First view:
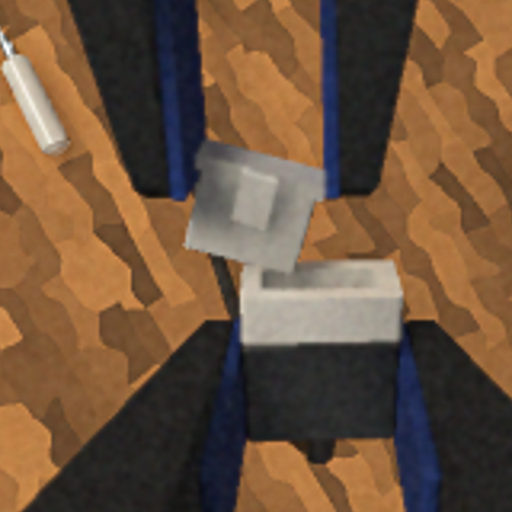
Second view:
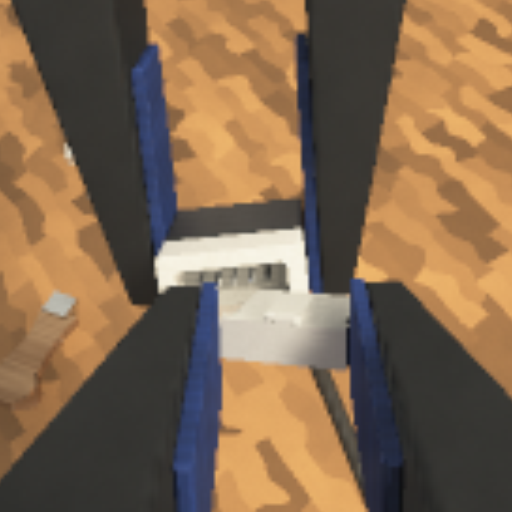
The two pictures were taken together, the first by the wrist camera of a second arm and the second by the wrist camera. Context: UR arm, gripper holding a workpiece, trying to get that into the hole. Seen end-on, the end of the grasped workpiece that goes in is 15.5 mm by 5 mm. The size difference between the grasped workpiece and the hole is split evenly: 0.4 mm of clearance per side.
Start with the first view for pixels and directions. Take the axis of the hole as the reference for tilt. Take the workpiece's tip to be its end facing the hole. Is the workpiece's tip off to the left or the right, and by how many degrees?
The left, 15°
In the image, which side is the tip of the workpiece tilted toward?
Left
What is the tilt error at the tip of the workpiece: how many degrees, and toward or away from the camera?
6° away from the camera
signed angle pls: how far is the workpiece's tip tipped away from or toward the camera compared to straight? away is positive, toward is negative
+6°
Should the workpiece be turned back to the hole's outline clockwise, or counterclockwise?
counterclockwise
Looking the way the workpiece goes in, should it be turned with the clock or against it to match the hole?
Against it
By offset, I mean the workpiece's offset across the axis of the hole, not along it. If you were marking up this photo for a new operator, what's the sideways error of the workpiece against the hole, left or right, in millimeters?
Left, 10.8 mm
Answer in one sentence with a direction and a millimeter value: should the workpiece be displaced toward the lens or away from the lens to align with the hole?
It should be displaced 3.9 mm toward the lens.
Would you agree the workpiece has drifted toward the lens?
No
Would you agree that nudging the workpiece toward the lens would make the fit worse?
No
